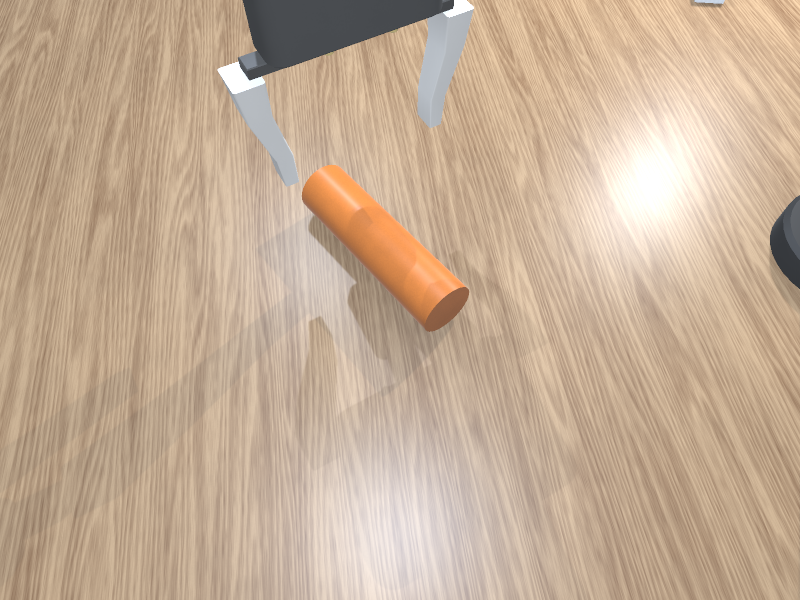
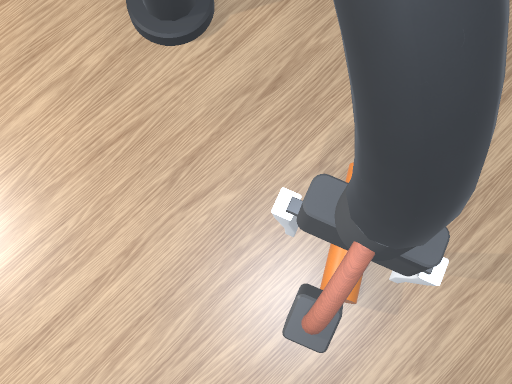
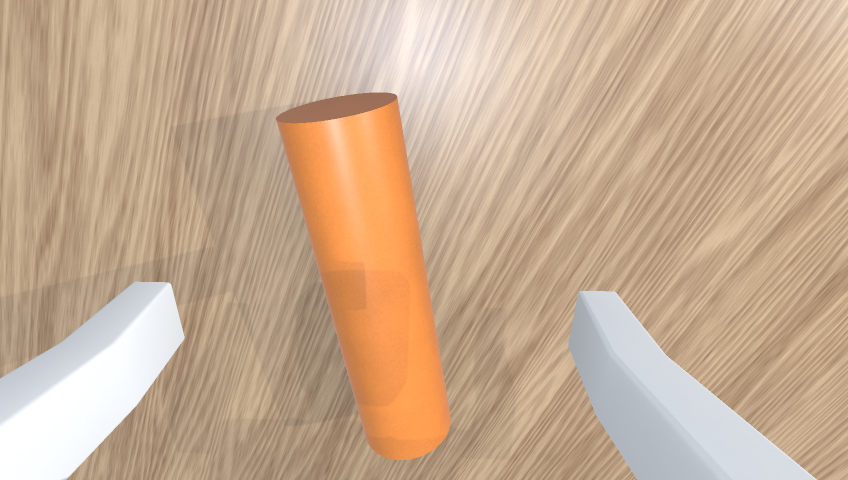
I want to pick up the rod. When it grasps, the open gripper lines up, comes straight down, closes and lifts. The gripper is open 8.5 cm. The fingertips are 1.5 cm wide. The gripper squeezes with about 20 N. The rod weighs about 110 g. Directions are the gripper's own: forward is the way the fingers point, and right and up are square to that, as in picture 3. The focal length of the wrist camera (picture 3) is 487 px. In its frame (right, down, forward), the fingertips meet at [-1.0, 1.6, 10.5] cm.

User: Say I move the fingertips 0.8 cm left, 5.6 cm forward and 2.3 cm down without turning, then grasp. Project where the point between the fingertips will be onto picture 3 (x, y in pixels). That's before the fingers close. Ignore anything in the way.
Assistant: [368, 273]

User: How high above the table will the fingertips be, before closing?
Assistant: 1.8 cm

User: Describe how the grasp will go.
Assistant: It's held firmly, and lifts cleanly.

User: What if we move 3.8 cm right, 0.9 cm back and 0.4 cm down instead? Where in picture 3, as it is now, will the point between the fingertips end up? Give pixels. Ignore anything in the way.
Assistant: [559, 361]
